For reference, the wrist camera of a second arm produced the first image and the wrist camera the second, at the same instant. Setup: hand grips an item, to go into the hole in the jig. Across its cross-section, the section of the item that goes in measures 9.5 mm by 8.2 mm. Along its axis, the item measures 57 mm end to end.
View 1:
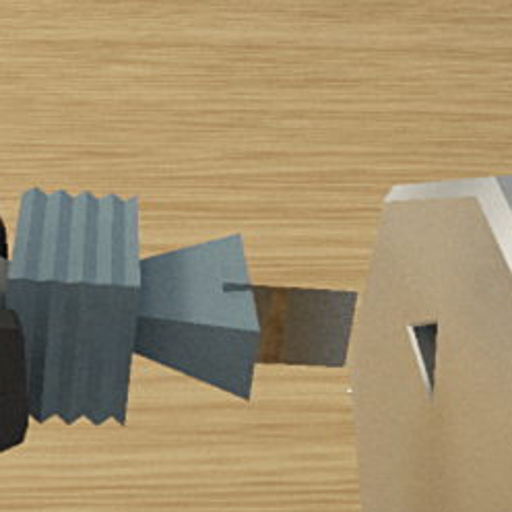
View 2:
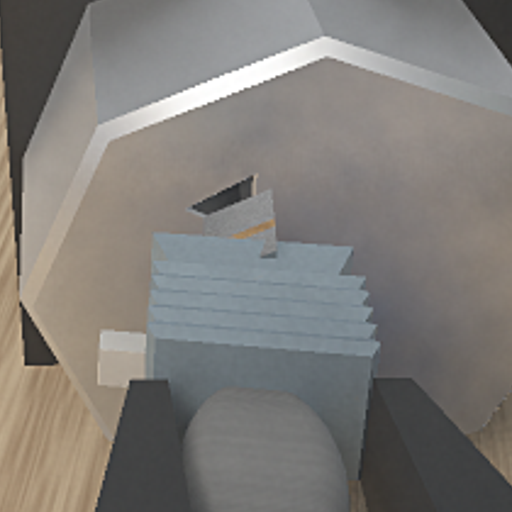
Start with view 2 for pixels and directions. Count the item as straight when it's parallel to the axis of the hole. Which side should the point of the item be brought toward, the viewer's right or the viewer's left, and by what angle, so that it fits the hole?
The viewer's left, 6°
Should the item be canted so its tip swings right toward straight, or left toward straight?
Left
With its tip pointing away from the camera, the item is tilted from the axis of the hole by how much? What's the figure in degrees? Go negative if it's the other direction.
9
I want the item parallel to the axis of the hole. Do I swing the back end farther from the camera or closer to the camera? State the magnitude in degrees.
9° farther
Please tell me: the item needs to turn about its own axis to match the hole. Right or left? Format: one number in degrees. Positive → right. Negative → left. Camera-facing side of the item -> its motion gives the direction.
-2
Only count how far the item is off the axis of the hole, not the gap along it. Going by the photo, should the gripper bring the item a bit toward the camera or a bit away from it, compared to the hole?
A bit away from the camera, 5 mm.
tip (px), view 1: (348, 318)
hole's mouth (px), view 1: (425, 350)
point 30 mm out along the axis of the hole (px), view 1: (163, 383)
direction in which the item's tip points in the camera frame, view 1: [0.97, 0.08, 0.23]
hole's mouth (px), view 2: (231, 207)
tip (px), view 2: (247, 218)
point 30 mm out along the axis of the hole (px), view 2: (270, 369)
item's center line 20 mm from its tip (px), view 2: (252, 312)
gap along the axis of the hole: 10 mm
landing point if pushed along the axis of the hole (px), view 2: (235, 174)
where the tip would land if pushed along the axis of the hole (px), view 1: (429, 308)
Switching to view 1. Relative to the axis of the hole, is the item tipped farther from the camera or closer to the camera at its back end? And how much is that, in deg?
4° farther
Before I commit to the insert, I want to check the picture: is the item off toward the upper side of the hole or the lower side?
It's off toward the upper side in the picture.
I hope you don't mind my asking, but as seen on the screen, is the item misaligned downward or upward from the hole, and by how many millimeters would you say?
Upward, 5 mm
